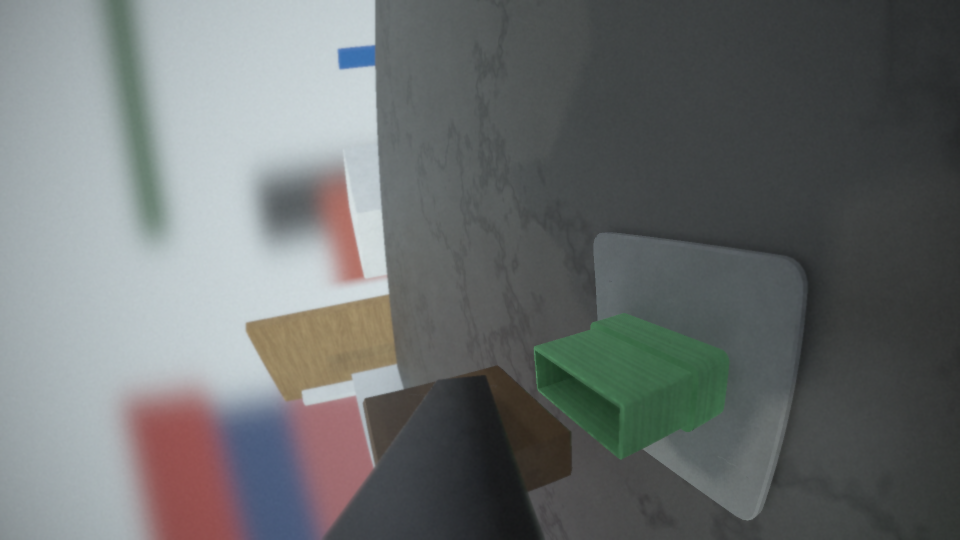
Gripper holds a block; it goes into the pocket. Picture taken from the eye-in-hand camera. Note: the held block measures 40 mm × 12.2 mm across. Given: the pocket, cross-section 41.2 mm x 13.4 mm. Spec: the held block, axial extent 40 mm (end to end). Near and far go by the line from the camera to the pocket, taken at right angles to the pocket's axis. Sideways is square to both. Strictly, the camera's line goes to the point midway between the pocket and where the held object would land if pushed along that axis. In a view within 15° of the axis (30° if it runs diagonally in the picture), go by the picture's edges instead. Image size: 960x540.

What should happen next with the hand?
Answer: It's lined up and straight, so slide it straight in.
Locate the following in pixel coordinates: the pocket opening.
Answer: (572, 397)
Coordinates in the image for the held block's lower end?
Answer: (532, 412)
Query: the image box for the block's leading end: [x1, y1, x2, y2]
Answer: [501, 368, 572, 468]
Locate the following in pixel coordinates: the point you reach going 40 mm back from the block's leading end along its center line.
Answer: (376, 457)
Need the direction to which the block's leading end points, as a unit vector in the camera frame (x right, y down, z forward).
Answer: [0.93, -0.18, 0.31]
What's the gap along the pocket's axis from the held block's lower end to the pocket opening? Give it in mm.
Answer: 12.0 mm
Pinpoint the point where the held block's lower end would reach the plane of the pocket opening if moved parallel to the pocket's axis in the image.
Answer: (573, 398)
